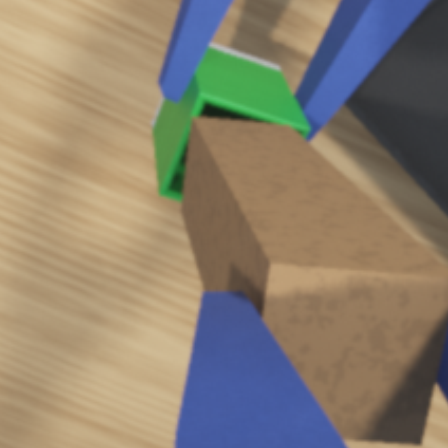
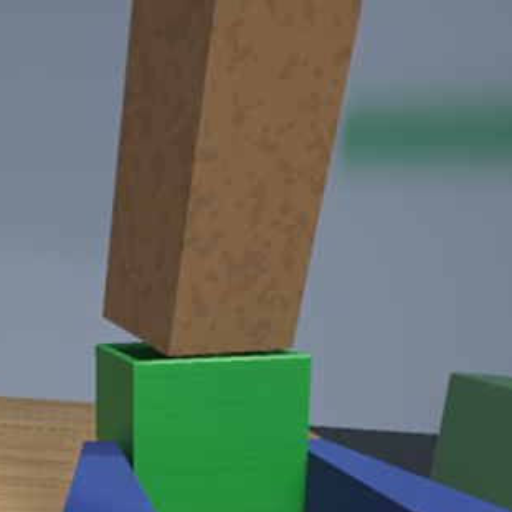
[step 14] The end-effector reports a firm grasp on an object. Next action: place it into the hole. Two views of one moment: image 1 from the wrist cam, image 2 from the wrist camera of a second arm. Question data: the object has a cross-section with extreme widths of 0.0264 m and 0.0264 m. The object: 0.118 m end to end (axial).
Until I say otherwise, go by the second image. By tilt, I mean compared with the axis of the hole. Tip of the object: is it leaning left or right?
Left.
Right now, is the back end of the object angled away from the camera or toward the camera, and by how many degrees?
Toward the camera, 9.7 degrees
